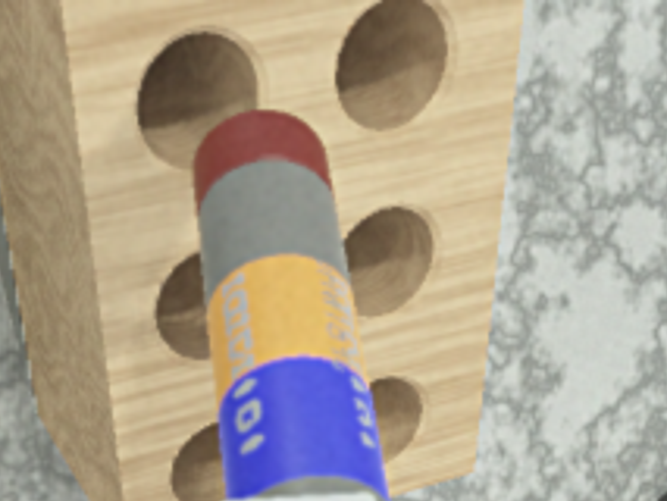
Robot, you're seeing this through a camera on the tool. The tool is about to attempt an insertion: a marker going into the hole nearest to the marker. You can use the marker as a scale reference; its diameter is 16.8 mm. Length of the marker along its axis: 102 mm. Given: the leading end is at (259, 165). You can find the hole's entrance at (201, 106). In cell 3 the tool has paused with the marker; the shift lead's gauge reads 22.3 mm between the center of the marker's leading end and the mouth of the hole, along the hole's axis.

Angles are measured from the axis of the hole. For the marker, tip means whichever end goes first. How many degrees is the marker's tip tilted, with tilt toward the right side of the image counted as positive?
18°

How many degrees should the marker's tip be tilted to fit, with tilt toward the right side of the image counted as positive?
-18°

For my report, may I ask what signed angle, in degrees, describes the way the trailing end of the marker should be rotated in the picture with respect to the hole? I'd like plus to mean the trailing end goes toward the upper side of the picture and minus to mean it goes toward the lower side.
+14°

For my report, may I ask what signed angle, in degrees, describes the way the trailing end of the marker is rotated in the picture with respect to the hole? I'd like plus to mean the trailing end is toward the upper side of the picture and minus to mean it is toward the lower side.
-14°

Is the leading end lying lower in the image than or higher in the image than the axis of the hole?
Higher

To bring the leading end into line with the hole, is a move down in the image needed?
Yes
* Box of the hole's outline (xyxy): [139, 34, 261, 173]
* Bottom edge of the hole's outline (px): (204, 172)
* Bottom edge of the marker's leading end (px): (258, 215)
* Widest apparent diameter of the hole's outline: 141 px
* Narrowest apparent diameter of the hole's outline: 119 px
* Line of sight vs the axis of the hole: 29°
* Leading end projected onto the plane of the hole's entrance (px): (191, 101)
